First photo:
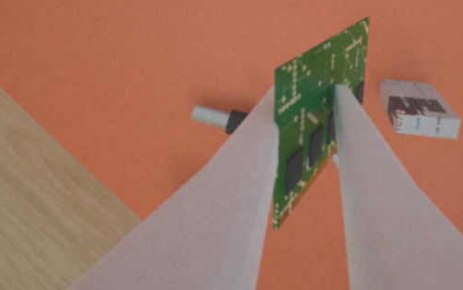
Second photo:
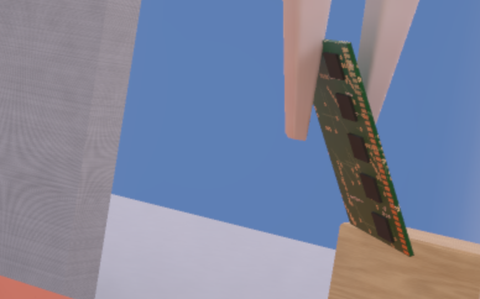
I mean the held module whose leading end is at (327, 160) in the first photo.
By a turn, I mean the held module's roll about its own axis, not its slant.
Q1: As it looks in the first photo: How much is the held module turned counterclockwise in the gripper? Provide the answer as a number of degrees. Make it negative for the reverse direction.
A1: -28
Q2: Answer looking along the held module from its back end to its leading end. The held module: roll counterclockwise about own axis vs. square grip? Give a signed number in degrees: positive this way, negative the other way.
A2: -28
